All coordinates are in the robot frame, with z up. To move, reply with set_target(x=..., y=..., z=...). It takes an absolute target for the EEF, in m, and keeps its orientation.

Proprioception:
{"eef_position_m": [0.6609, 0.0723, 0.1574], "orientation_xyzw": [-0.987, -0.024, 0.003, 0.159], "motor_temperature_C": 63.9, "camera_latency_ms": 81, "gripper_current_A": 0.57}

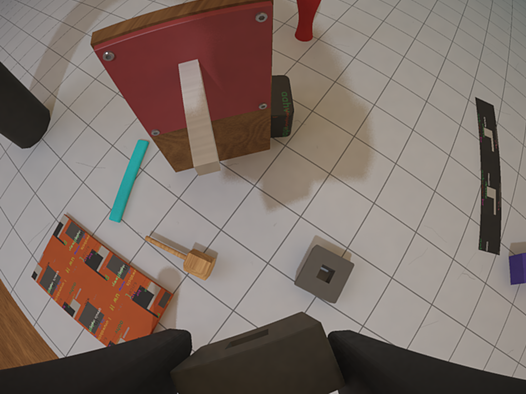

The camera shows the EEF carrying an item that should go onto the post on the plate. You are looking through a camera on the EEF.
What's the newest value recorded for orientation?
[-0.987, -0.024, 0.003, 0.159]
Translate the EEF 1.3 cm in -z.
set_target(x=0.6609, y=0.0723, z=0.1444)
